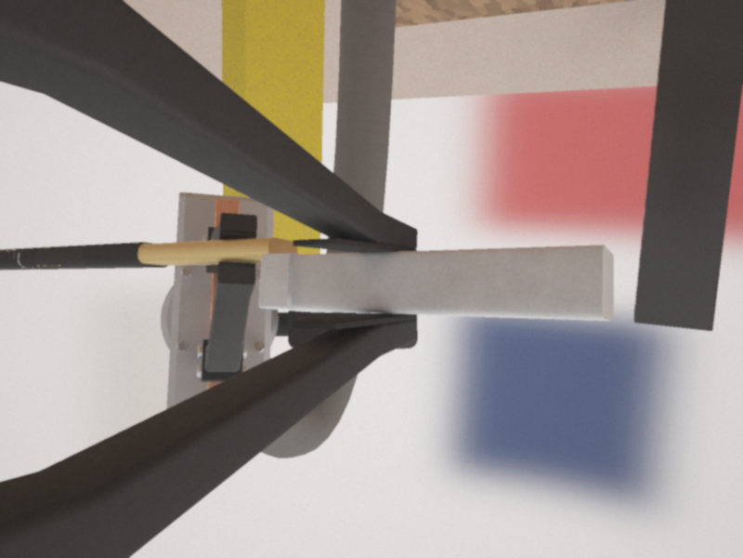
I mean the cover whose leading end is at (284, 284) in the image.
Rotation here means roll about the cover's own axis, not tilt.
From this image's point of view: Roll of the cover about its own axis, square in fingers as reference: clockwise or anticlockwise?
Clockwise
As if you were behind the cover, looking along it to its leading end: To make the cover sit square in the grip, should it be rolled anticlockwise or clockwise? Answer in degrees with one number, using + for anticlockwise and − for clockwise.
+5.1
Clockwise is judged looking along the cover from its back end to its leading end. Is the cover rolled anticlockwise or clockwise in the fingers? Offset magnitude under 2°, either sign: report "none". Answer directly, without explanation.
Clockwise
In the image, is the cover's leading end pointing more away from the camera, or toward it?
Away
